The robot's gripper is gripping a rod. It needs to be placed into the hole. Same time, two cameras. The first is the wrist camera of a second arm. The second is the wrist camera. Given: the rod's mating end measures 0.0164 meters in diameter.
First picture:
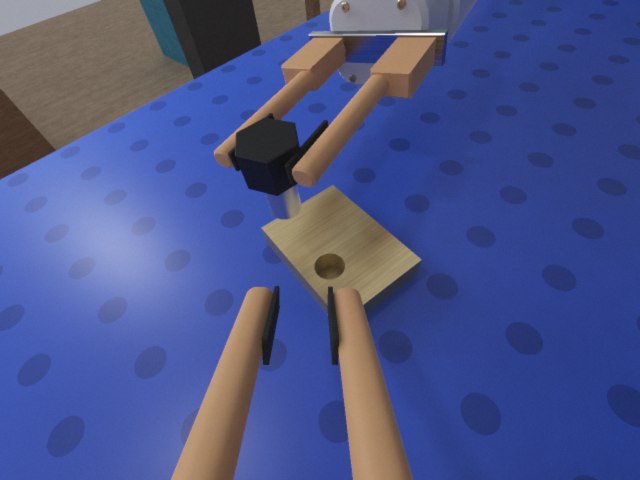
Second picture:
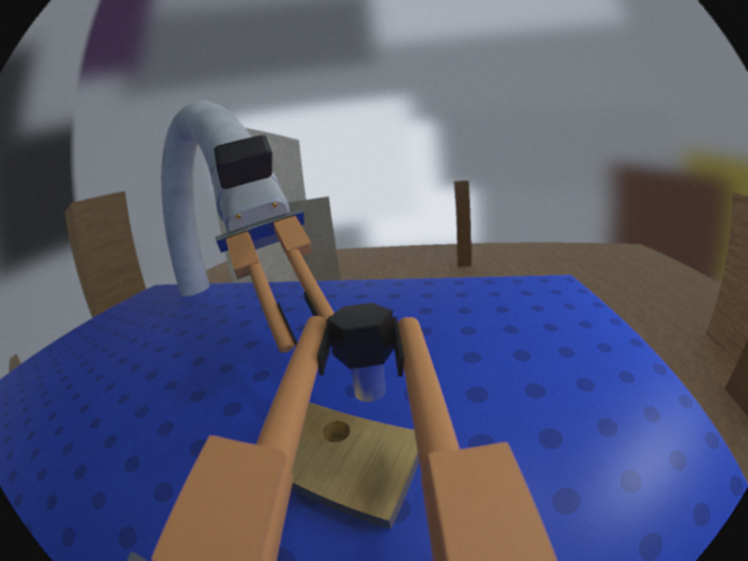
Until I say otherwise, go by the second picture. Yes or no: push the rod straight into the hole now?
No. Tilt the rod's rear end 3° toward the camera, pivoting on its bottom. Move the rod 24.2 mm left and 8.5 mm away from the camera. Then push it straight in.
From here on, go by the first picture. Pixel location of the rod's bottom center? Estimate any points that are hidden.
(286, 207)
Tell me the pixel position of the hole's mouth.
(329, 266)
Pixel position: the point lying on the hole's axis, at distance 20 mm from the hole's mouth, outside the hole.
(327, 246)
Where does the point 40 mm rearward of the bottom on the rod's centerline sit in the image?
(268, 147)
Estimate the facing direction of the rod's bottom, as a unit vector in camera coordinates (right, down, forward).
[0.11, 0.56, 0.82]
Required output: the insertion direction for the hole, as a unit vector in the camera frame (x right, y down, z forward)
[0.08, 0.59, 0.80]
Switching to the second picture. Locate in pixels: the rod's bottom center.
(370, 391)
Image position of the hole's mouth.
(336, 431)
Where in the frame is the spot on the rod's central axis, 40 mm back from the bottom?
(360, 323)
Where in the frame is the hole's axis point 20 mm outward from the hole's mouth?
(329, 410)
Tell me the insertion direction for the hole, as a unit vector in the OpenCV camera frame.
[0.10, 0.94, 0.33]
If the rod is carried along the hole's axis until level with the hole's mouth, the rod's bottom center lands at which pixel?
(377, 433)
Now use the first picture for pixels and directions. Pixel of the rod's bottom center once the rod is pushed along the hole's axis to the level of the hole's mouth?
(295, 247)
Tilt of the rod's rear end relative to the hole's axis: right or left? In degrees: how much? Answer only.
Left, 2°
